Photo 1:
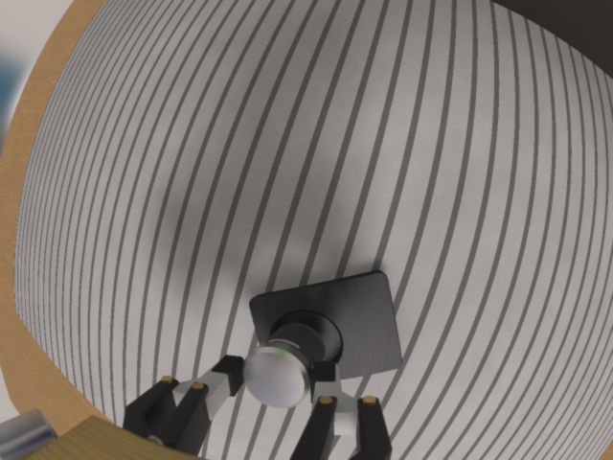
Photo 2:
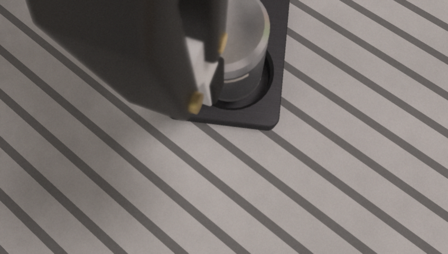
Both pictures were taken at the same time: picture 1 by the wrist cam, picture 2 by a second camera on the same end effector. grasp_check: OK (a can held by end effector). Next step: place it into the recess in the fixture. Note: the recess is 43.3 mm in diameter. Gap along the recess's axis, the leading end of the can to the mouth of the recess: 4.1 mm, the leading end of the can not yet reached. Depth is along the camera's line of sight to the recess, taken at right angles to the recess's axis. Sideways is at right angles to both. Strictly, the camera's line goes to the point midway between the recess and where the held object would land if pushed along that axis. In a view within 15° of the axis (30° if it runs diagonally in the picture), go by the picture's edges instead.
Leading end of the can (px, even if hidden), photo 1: (298, 348)
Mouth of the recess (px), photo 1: (305, 345)
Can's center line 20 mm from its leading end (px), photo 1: (288, 360)
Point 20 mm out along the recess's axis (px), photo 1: (299, 359)
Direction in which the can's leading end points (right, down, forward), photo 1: [0.23, 0.06, 0.97]
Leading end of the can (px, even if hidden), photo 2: (230, 72)
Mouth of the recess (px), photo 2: (232, 70)
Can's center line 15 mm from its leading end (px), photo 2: (228, 60)
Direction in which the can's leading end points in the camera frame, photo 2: [0.09, 0.14, 0.99]
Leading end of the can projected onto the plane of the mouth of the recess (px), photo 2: (230, 75)
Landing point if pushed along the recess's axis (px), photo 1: (299, 345)

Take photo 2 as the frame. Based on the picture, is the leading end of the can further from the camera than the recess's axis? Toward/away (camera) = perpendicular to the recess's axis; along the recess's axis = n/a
No

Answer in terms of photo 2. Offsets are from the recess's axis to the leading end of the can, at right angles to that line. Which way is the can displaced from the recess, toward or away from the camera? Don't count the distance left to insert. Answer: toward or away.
toward

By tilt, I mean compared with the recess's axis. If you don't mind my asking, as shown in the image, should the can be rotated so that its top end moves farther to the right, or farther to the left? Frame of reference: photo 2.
Its top end should move 3° farther to the right.

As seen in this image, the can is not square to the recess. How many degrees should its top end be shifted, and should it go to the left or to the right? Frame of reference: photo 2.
3 degrees, to the right

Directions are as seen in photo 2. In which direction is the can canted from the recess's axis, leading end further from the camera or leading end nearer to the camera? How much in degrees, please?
Further, 4°

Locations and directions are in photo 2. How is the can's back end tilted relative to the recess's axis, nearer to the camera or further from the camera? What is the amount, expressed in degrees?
Nearer, 4°

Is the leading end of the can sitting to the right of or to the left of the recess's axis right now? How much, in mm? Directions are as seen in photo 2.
Left, 0.8 mm
